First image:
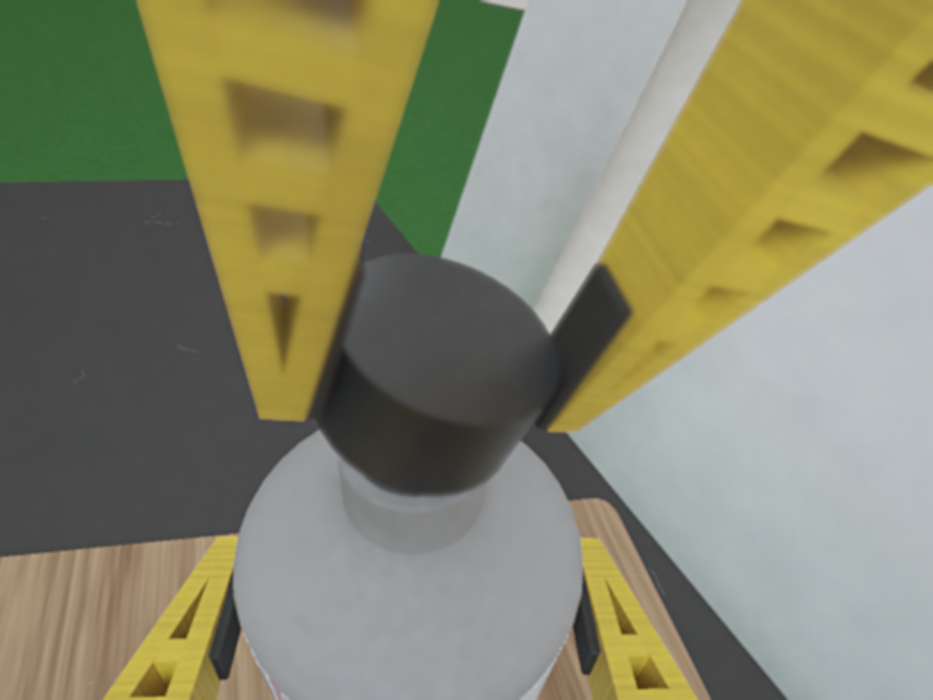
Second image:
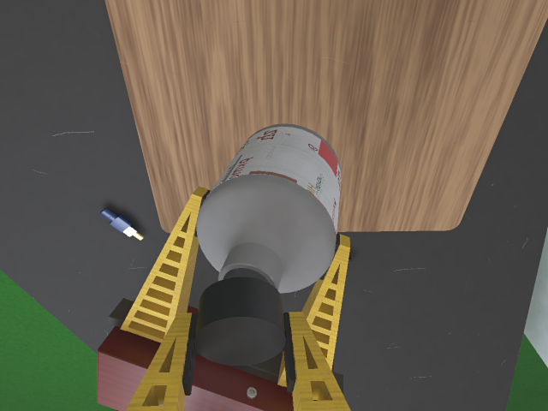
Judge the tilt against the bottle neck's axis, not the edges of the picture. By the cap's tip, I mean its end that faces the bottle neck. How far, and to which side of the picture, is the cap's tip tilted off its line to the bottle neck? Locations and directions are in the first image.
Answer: 16° to the left

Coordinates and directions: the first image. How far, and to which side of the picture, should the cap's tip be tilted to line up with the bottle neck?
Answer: 16° to the right
